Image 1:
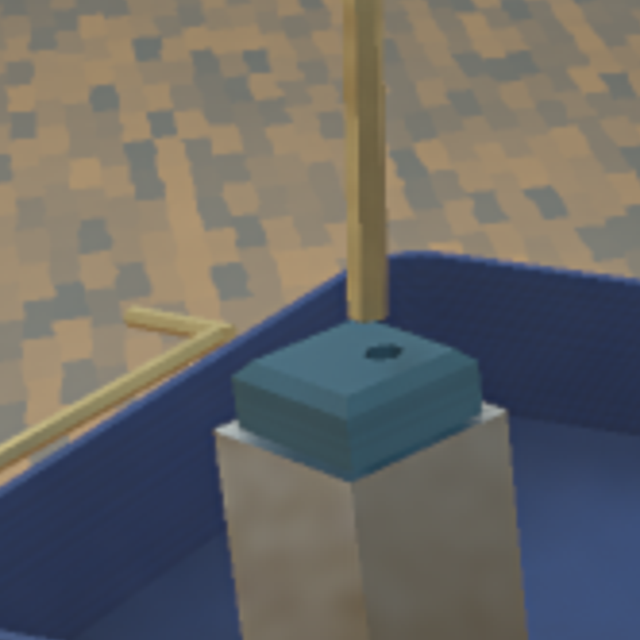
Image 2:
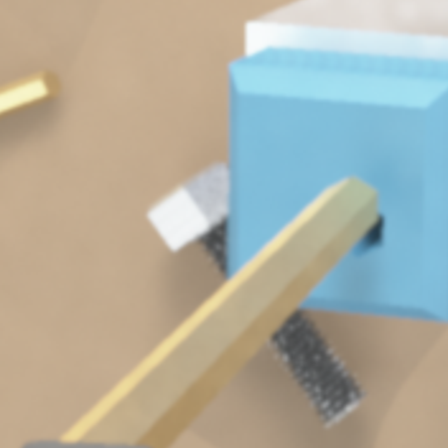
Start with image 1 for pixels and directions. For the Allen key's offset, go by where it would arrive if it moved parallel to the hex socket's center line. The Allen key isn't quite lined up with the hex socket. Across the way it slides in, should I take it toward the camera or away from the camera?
toward
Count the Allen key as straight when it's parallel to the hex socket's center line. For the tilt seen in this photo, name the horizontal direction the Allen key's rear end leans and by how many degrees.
Right, 5°
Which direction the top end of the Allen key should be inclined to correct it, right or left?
It should be inclined to the left.
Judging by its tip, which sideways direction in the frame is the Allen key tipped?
Left
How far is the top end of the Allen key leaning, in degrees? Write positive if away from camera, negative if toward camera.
+4°
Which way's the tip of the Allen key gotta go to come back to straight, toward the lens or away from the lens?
Away
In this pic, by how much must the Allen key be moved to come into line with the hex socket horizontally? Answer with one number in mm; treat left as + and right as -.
-1.2 mm
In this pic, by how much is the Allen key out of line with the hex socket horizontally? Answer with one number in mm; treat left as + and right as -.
+1.2 mm
